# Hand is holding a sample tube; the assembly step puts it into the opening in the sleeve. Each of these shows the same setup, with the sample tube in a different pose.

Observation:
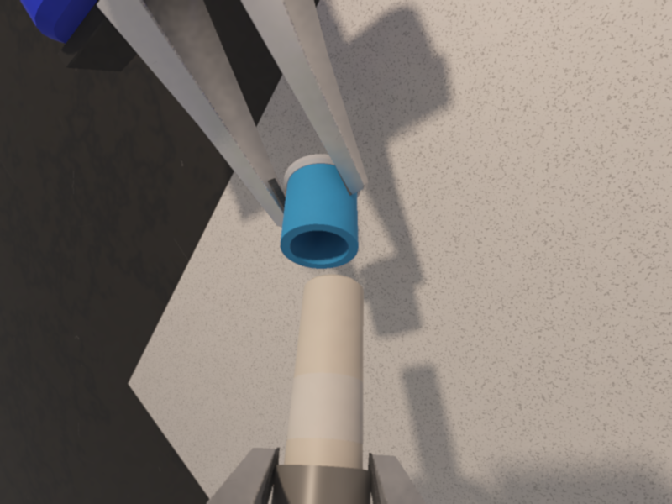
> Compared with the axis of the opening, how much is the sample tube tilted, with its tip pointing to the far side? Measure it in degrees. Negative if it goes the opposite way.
0

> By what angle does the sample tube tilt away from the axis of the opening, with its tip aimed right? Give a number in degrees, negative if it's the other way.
2
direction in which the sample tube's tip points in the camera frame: [0.05, -0.82, 0.56]

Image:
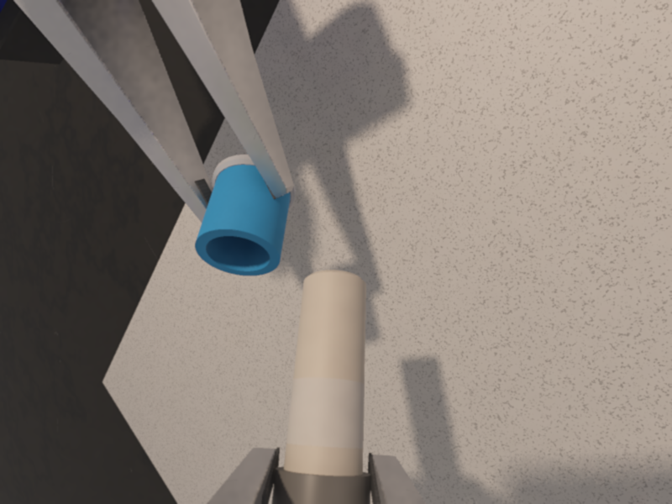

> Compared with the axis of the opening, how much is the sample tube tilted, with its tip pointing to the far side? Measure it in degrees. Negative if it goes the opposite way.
-7

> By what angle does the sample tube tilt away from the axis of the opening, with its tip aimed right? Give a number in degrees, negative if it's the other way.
-1
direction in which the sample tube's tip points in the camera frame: [0.06, -0.89, 0.46]
